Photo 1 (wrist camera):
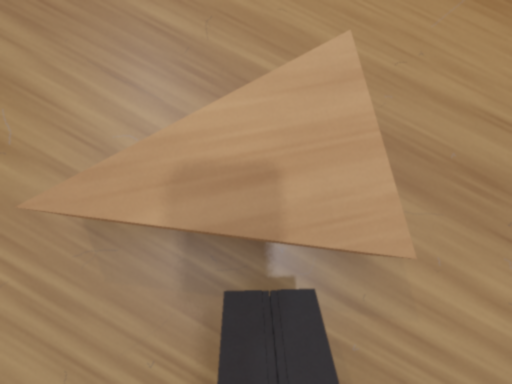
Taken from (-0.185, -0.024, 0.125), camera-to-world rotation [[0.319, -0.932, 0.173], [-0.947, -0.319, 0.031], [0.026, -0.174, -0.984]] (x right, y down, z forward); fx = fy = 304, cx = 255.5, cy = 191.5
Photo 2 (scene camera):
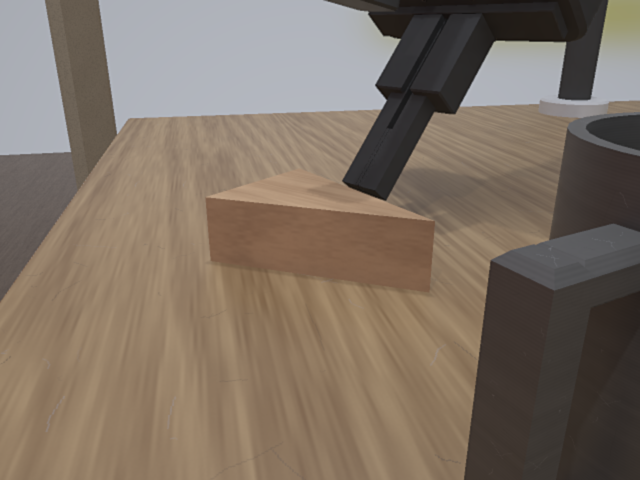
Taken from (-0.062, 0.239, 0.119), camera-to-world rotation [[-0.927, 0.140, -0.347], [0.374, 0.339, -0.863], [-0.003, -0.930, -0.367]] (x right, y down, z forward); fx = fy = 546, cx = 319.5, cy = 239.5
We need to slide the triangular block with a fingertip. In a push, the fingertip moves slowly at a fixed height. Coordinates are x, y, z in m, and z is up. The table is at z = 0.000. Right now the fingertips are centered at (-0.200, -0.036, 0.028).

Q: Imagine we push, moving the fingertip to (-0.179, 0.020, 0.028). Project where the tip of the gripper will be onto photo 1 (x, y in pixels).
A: (123, 183)

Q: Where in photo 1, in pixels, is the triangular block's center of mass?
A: (262, 172)

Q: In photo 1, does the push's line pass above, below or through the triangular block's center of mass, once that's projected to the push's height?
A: Below it

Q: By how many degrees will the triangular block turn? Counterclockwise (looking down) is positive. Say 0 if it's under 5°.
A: -19

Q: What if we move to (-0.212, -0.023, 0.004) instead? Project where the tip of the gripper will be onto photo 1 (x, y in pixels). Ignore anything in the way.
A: (222, 312)
